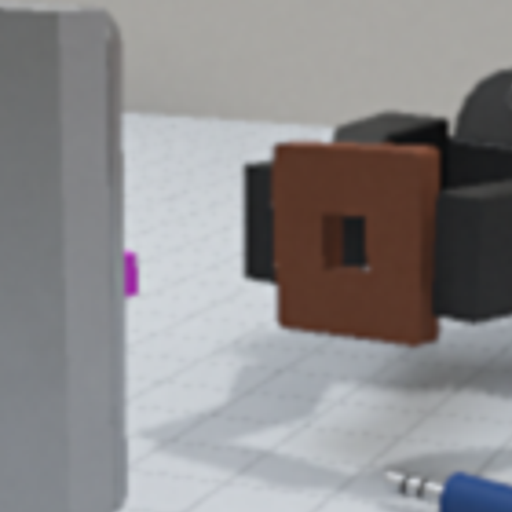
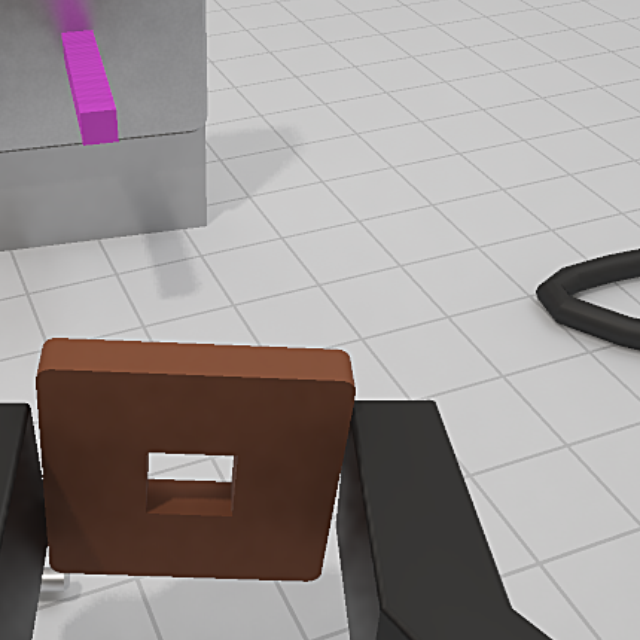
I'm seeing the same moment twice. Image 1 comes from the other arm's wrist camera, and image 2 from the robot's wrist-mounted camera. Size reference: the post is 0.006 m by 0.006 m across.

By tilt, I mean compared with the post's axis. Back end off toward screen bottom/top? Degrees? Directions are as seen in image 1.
Toward screen bottom, 4.4°
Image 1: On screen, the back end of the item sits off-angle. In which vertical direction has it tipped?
Down
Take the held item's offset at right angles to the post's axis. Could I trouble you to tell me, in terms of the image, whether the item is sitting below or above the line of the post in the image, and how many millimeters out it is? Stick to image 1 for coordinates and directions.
Below, 6 mm
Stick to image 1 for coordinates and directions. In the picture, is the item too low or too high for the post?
It's too low in the picture.
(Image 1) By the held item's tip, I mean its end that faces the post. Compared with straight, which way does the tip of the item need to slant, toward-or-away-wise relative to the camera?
Toward the camera
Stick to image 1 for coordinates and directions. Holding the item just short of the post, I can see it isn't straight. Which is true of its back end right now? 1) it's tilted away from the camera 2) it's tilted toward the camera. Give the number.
2
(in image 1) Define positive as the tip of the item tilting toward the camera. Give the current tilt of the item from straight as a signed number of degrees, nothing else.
-11.1
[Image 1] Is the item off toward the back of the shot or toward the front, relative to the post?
Toward the back
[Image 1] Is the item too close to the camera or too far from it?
Too far
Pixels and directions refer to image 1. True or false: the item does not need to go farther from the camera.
True
